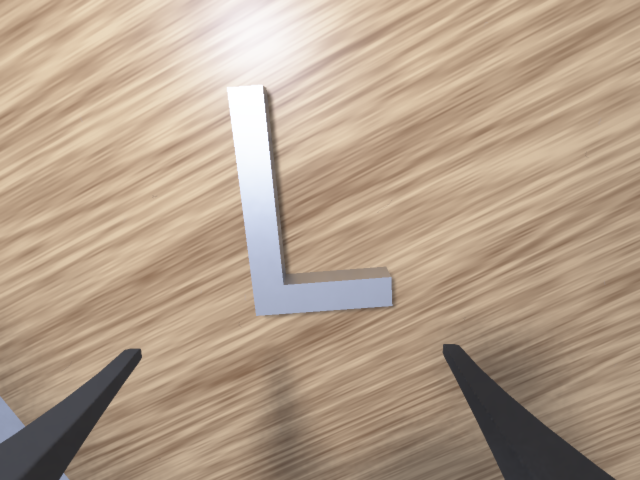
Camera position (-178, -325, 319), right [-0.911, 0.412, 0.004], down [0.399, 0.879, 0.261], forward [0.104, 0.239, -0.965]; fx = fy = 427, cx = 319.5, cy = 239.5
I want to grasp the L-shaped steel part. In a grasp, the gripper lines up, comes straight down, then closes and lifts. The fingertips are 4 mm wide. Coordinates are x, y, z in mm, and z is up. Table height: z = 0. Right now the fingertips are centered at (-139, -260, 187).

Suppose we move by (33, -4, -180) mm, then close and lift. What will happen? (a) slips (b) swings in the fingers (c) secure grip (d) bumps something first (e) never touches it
c
